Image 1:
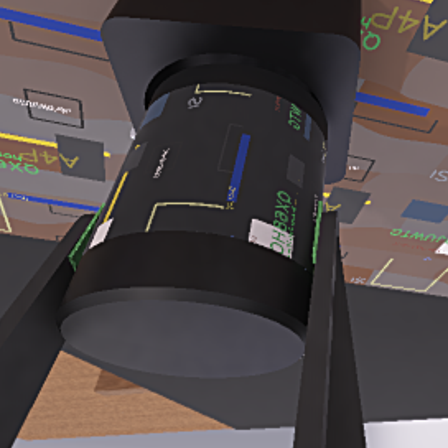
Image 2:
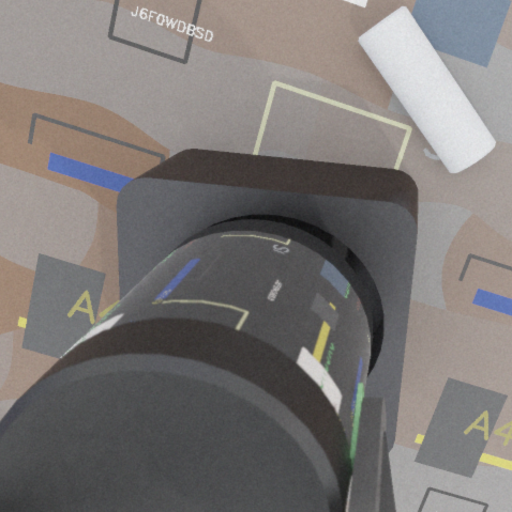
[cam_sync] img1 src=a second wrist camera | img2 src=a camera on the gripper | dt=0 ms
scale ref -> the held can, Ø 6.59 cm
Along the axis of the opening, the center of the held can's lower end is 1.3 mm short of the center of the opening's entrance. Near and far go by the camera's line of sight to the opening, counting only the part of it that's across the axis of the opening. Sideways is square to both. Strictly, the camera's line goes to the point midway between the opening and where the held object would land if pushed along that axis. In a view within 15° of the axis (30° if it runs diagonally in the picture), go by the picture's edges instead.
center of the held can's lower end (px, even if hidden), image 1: (241, 122)
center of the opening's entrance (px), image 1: (236, 119)
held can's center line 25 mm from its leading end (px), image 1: (228, 178)
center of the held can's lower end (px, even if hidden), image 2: (261, 323)
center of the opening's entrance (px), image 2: (270, 322)
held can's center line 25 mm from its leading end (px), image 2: (238, 368)
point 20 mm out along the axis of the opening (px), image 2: (253, 357)
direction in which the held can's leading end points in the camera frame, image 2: [0.01, -0.29, 0.96]
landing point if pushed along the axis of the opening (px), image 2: (262, 321)
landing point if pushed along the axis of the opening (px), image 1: (242, 120)
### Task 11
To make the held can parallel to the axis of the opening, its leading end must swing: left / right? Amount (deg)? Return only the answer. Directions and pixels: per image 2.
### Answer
0 degrees
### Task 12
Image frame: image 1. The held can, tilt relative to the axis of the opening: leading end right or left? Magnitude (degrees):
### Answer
0 degrees
